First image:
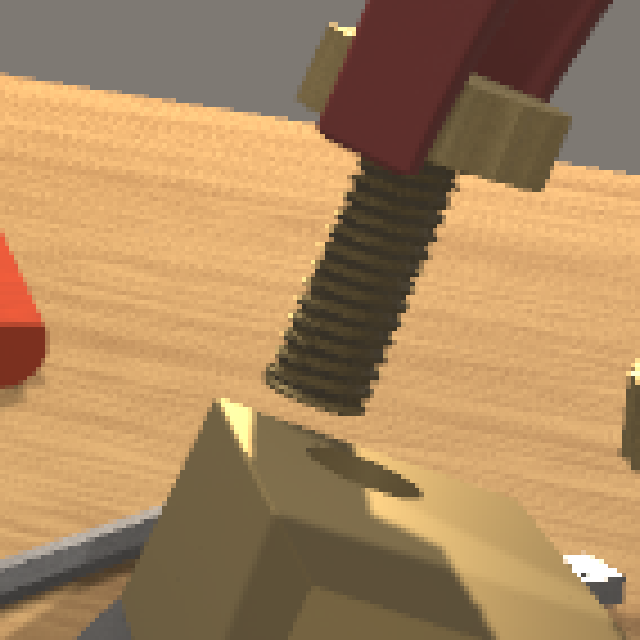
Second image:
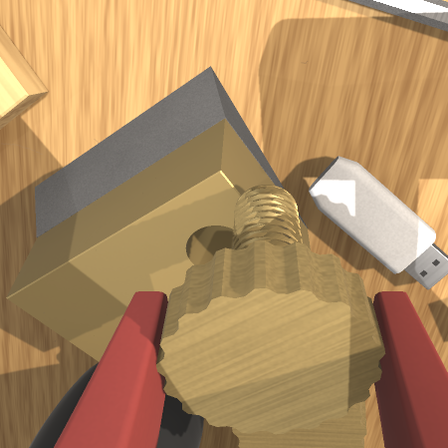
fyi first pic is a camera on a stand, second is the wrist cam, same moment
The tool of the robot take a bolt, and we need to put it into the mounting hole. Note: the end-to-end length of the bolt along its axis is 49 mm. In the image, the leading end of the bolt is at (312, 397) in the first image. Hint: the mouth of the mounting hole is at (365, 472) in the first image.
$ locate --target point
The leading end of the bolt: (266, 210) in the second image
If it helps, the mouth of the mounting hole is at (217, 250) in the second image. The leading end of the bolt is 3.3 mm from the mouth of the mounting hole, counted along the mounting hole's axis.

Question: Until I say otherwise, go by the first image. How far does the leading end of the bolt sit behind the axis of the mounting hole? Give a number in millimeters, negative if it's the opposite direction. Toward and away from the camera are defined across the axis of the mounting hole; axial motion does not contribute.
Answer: 17

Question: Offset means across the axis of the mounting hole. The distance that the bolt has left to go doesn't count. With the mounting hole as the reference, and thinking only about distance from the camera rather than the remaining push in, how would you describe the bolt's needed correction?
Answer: Closer to the camera

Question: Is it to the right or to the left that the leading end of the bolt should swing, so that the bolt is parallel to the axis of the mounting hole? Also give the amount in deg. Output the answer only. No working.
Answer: Left, 2°

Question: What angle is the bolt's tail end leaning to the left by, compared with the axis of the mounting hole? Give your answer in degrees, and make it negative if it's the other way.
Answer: 2
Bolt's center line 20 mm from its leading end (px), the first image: (370, 261)
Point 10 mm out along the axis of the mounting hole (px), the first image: (397, 401)
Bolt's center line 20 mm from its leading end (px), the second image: (267, 262)
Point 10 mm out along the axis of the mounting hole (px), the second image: (215, 275)
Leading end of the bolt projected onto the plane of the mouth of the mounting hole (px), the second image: (265, 203)
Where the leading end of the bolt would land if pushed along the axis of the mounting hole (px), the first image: (302, 419)

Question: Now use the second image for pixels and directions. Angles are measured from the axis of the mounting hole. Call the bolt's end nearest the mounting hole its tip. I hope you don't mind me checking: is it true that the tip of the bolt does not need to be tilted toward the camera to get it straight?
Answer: No

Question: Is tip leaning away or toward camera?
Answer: away
